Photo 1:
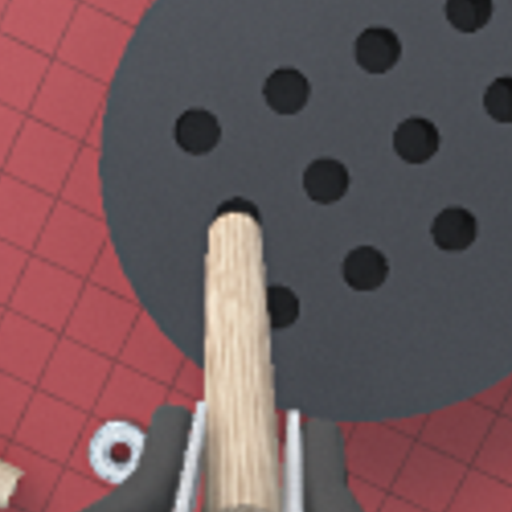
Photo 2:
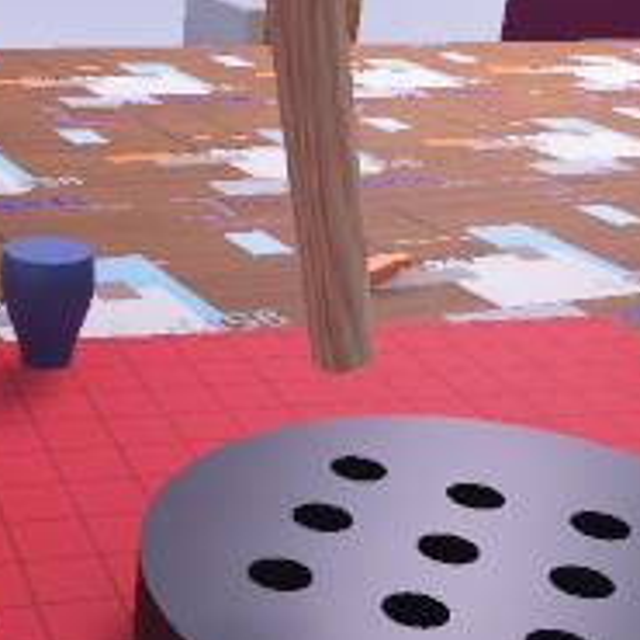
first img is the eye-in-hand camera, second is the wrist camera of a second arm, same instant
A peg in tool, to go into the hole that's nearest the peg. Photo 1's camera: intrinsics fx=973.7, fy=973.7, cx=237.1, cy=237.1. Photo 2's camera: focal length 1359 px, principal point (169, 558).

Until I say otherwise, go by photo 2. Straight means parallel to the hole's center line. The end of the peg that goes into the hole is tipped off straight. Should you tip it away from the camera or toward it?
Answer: toward

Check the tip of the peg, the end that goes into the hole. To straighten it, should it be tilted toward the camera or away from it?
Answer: Toward the camera

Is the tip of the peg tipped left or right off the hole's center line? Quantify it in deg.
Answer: 11 degrees right

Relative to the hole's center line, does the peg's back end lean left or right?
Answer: Left

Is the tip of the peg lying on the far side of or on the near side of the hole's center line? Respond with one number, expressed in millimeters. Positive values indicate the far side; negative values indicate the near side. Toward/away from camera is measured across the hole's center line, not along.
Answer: -0.5
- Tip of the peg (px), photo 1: (234, 237)
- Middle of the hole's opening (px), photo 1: (237, 220)
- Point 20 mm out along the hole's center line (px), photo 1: (235, 228)
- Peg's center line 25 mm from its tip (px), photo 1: (236, 299)
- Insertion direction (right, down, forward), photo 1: [0.02, -0.11, 0.99]
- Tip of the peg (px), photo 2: (343, 352)
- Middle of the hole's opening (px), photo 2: (322, 517)
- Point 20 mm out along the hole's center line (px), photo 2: (336, 413)
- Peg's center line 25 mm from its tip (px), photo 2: (329, 221)
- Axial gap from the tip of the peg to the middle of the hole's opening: 30.9 mm
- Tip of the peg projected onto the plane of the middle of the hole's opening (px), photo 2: (320, 518)
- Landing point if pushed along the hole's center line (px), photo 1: (238, 222)
